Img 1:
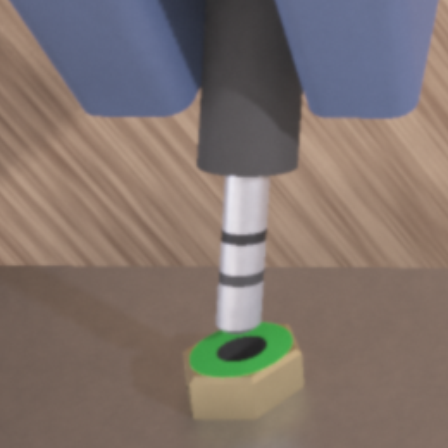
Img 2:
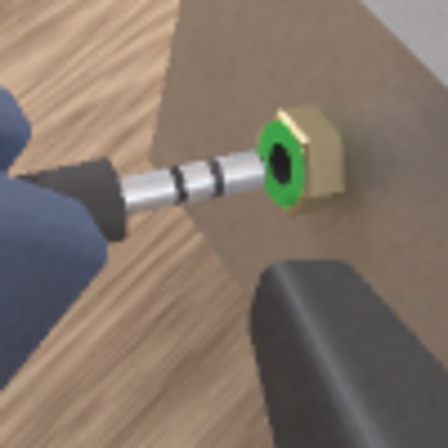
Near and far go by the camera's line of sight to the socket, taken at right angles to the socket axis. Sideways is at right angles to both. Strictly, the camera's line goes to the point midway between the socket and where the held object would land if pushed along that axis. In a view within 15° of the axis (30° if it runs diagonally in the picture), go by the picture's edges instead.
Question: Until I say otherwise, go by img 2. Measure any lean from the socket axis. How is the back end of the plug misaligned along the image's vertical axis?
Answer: Tilted down
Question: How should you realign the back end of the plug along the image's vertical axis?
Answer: Tilt it up
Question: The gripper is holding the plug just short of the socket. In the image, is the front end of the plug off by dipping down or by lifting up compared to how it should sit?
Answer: up
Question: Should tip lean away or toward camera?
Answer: away
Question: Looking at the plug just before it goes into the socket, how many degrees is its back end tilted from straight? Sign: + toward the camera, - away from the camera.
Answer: -9°
